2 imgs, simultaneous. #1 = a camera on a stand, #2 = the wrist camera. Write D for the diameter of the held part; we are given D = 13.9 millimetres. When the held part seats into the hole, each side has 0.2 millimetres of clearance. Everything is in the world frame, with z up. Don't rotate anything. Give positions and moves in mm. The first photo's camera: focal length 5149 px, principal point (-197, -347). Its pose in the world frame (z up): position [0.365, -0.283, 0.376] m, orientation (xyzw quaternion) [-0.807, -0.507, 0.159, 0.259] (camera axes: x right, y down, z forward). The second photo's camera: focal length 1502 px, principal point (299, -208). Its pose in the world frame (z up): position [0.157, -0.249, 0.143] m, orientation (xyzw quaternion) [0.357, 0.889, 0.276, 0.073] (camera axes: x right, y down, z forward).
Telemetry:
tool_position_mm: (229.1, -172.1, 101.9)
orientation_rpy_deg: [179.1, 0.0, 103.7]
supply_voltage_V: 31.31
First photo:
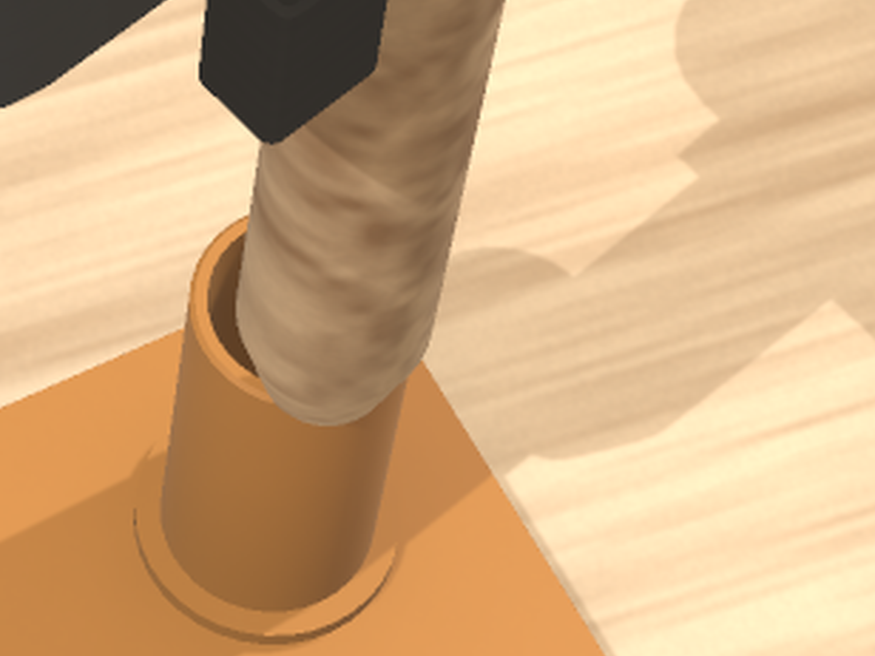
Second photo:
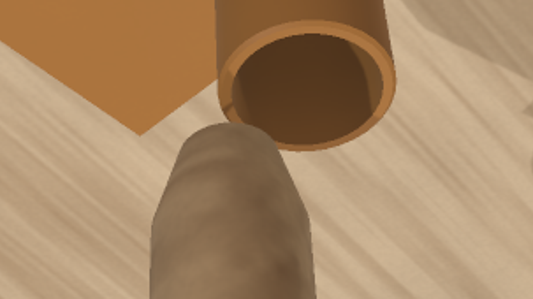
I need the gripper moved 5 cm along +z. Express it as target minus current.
(0.0, 0.0, 50.0)
